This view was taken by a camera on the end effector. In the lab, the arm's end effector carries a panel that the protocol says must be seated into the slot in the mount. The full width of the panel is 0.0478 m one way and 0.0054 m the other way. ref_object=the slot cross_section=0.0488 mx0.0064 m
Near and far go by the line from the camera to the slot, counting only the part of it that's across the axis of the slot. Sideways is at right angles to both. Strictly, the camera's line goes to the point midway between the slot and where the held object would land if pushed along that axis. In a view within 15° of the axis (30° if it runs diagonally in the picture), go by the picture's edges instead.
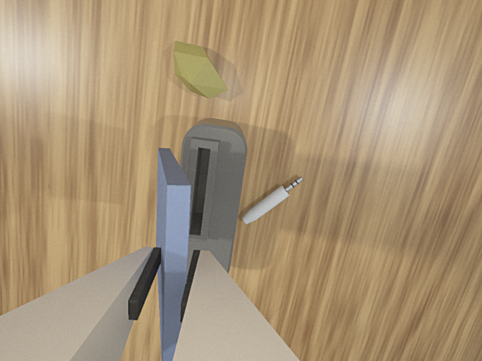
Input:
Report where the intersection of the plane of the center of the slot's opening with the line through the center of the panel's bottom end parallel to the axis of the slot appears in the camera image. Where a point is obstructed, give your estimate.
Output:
[167, 189]
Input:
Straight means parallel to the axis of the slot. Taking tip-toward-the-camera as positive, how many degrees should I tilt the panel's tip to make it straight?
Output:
10 degrees
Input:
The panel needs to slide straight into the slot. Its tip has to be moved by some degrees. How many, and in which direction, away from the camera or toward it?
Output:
10 degrees, toward the camera.
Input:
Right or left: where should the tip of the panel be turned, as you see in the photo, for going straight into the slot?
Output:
right
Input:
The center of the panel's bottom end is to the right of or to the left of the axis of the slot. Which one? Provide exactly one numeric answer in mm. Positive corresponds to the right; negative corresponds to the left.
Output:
-16
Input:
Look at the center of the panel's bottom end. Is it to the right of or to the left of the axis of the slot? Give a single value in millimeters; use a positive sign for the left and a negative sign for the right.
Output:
16
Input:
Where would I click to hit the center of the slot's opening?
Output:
[199, 193]
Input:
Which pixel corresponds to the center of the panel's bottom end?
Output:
[162, 196]
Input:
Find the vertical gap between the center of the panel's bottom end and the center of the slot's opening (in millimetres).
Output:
12 mm
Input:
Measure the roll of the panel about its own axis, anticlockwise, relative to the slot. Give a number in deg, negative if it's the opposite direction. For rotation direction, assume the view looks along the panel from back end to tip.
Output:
3
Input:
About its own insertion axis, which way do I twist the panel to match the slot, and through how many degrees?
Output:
Clockwise, through 3 degrees.
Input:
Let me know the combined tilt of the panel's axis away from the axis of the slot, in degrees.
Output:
14°
